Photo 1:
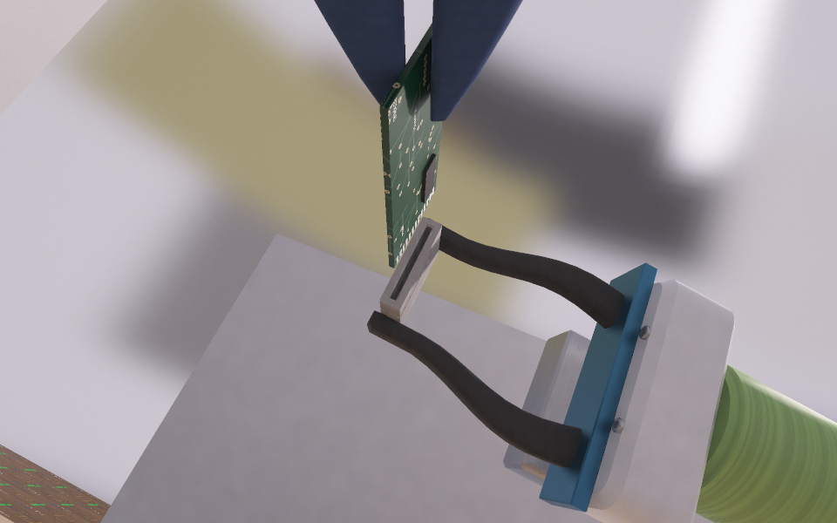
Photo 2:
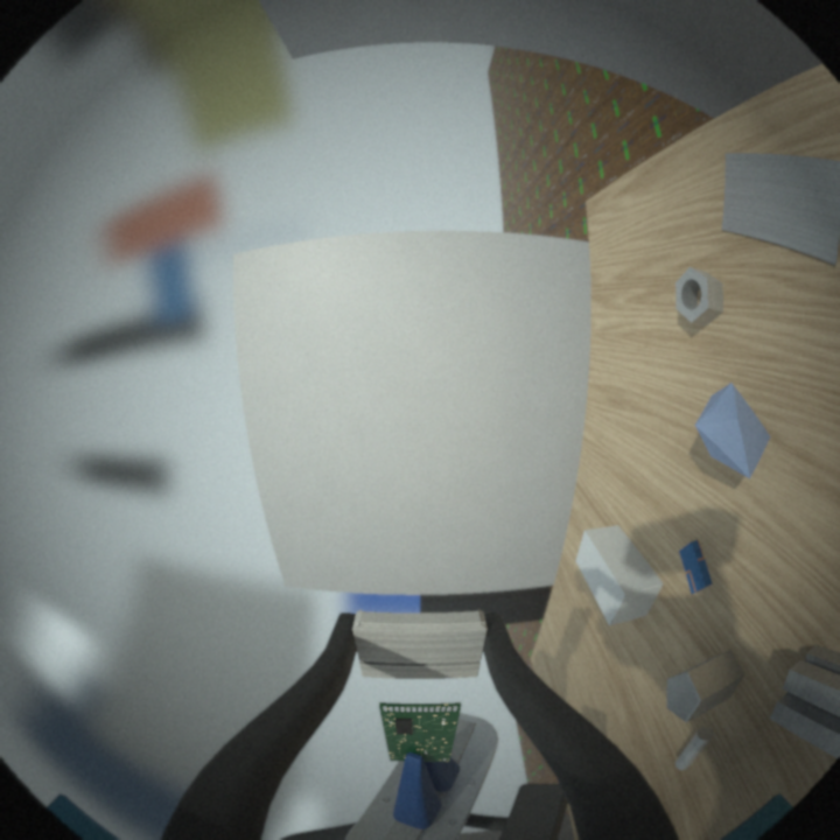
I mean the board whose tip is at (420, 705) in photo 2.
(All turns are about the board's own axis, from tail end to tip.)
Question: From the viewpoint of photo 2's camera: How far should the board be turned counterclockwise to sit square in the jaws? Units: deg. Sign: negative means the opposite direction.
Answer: -25
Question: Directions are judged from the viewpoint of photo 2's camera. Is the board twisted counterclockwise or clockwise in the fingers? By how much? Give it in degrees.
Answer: Counterclockwise, 25°
